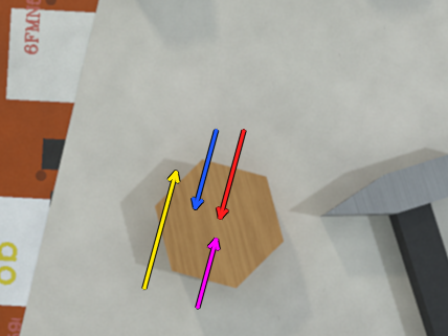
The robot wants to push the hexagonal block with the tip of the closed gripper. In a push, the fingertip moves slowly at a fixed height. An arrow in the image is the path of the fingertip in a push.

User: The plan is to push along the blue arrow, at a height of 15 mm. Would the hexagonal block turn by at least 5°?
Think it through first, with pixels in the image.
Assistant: The push goes from [216, 130] to [195, 207].
In the image, it goes mostly down.
The center of mass is at [220, 224].
The push's line passes left of the center of mass.
Pushing down, left of the center of mass, turns it counterclockwise.
Answer: Yes
